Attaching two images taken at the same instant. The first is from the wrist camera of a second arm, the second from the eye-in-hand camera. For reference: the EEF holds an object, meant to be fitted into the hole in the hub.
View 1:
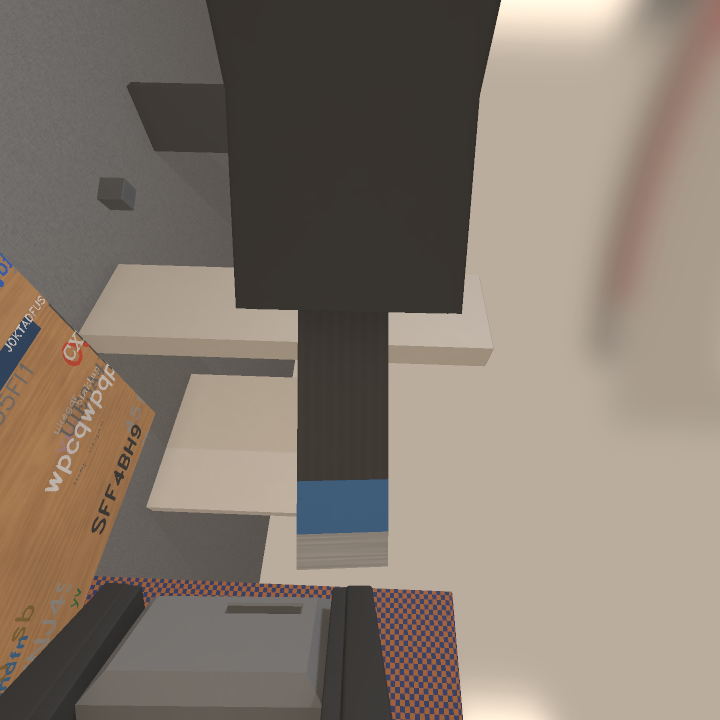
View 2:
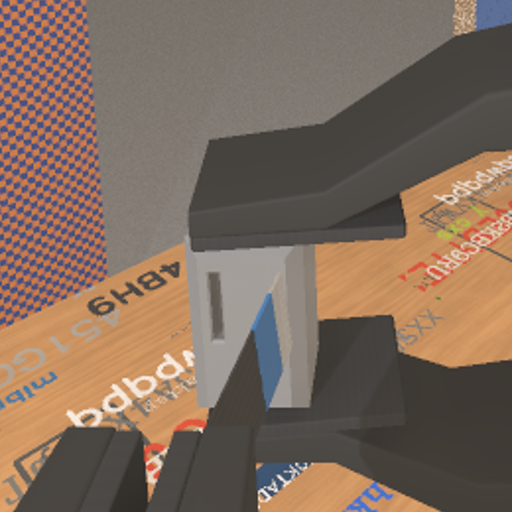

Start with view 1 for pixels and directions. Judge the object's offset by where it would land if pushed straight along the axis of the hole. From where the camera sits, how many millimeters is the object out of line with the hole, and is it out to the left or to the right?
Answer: 10.4 mm, to the right
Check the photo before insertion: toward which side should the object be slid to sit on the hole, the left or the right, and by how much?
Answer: The left, 10.4 mm
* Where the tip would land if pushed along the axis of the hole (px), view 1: (342, 694)
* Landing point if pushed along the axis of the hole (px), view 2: (302, 229)
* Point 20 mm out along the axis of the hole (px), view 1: (259, 485)
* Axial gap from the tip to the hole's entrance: 16.6 mm
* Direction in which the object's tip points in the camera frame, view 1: [0.00, 1.00, -0.01]
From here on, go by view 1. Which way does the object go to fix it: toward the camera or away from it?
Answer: Away from the camera, 15.3 mm.
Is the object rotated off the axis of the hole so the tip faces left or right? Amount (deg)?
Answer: 1 degree left
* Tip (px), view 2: (285, 309)
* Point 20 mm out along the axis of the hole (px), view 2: (177, 420)
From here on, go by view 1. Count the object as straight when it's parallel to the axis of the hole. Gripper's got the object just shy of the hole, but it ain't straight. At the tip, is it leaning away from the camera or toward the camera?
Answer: Toward
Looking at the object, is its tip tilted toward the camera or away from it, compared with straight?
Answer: toward
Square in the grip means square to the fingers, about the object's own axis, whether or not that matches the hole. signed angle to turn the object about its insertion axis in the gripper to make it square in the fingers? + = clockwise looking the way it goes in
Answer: +5°
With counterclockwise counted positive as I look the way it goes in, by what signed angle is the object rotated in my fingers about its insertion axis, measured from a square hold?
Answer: 5°
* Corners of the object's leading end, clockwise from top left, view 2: (277, 271), (281, 271), (292, 345), (288, 345)
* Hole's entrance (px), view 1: (263, 608)
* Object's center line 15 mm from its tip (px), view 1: (343, 436)
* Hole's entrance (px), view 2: (216, 308)
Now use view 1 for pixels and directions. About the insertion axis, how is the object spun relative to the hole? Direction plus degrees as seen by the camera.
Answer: CCW 5°
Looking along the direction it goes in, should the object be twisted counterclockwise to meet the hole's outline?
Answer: No.
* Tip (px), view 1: (342, 567)
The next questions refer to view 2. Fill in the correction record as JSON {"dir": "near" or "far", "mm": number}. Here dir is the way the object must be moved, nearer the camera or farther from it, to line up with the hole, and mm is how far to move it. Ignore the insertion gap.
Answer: {"dir": "far", "mm": 16.2}
